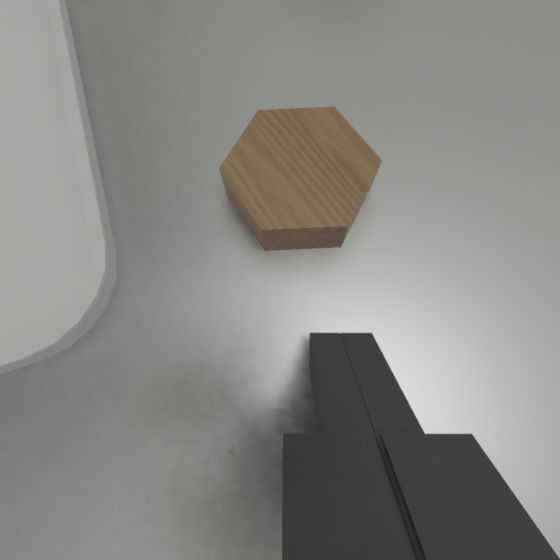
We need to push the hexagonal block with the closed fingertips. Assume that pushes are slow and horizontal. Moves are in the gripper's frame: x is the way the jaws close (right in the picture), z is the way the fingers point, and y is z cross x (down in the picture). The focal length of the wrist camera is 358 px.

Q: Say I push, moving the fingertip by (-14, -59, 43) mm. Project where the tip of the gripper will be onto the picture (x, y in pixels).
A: (302, 201)

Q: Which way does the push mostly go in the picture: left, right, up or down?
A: up

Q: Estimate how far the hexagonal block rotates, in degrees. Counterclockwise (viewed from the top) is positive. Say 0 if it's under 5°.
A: 0
